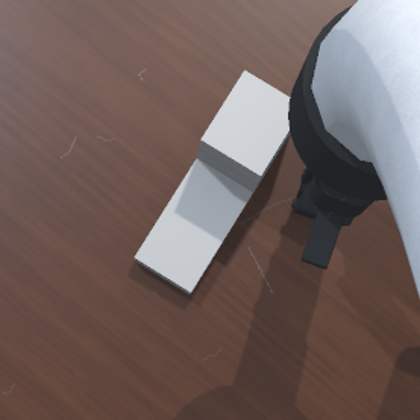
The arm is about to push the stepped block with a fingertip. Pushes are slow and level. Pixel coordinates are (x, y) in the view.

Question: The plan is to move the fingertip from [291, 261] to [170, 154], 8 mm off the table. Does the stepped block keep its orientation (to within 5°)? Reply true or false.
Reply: false
